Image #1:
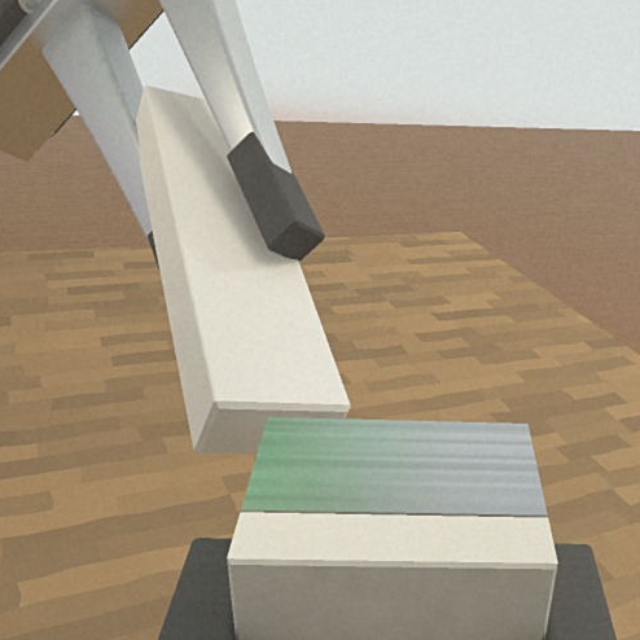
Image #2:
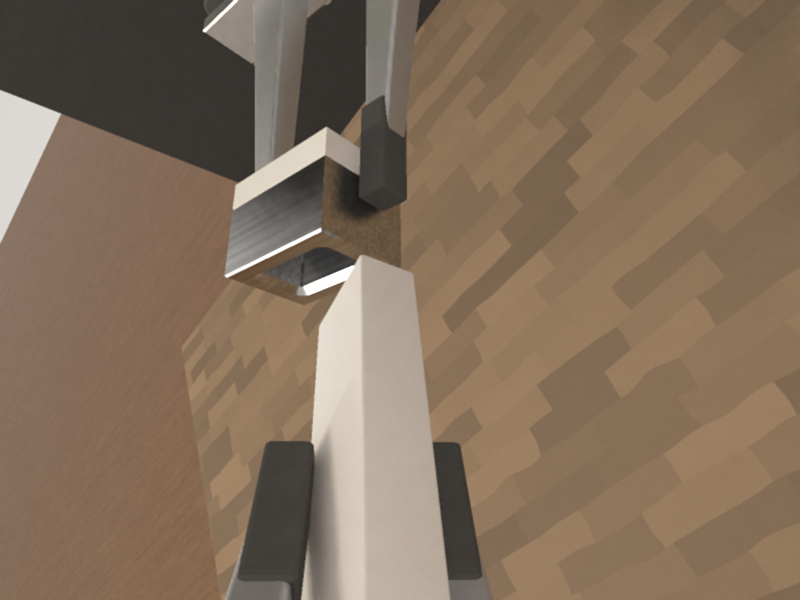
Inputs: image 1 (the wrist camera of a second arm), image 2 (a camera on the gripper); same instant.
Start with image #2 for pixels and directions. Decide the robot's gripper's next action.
Tilt the held block's back end 26.4 deg away from the camera, pivoting on its tip. Twist it 20.4 deg clockwise, as seen from its back end. Shift the held block 10.9 mm left and 13.2 mm away from the camera. Then push it straight in.
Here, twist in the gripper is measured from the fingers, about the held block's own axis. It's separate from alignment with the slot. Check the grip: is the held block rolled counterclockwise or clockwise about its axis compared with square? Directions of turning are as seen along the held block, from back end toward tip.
Clockwise
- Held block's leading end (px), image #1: (275, 432)
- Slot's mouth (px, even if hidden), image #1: (396, 490)
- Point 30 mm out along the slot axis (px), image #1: (400, 368)
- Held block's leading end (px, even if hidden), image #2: (364, 299)
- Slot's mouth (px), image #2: (311, 273)
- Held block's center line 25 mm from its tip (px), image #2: (366, 402)
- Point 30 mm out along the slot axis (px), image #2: (302, 412)
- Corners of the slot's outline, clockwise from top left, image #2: (260, 278), (323, 249), (363, 268), (301, 293)
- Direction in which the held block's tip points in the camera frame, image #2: [-0.05, -0.66, 0.75]
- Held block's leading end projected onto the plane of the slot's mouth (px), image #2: (366, 247)
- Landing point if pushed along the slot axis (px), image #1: (261, 483)
